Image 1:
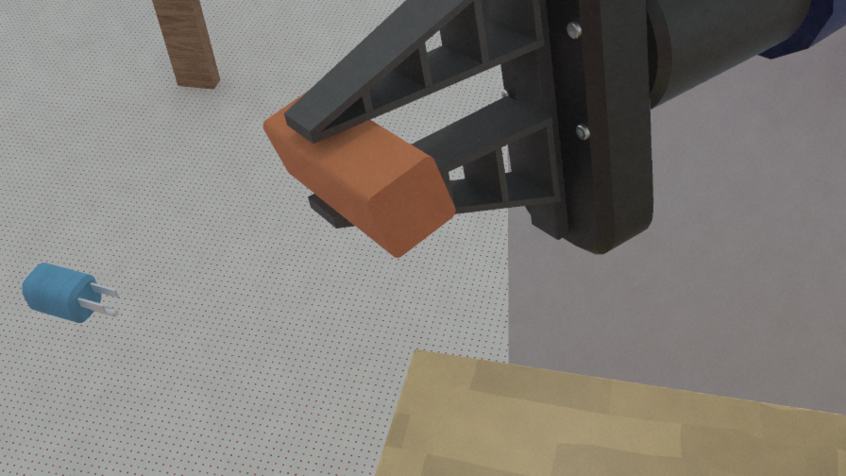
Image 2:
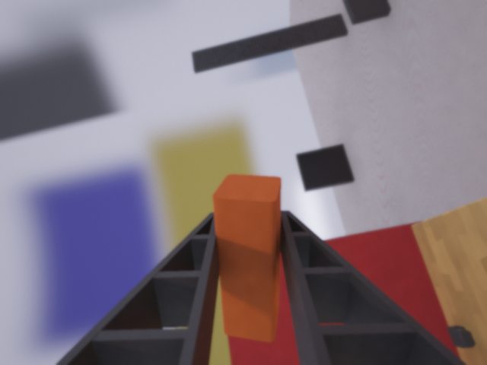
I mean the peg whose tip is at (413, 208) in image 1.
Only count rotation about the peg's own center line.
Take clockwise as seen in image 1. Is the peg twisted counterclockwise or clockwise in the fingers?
counterclockwise
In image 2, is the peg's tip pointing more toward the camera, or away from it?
away
